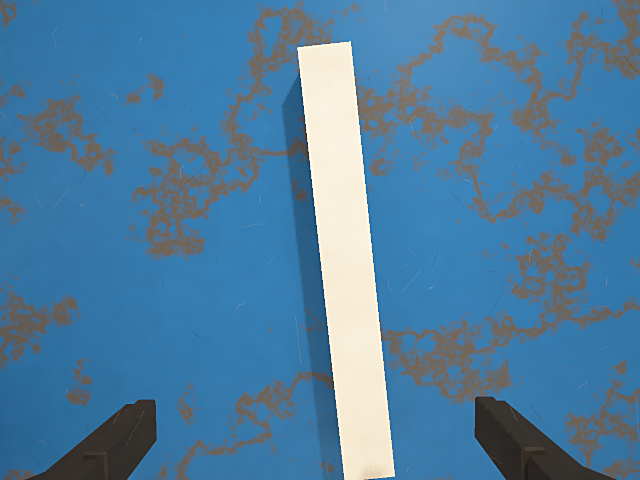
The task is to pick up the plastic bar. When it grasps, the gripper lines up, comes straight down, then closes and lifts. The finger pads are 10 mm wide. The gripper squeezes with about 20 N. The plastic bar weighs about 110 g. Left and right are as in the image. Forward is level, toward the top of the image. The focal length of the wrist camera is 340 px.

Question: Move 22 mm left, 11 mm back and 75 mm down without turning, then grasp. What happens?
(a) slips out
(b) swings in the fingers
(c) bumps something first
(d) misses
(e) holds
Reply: c

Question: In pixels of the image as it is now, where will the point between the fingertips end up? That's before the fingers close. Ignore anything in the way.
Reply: (274, 355)

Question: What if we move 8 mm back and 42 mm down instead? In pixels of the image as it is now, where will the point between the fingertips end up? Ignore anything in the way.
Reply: (316, 379)

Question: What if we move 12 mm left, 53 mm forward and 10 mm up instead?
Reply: (268, 241)
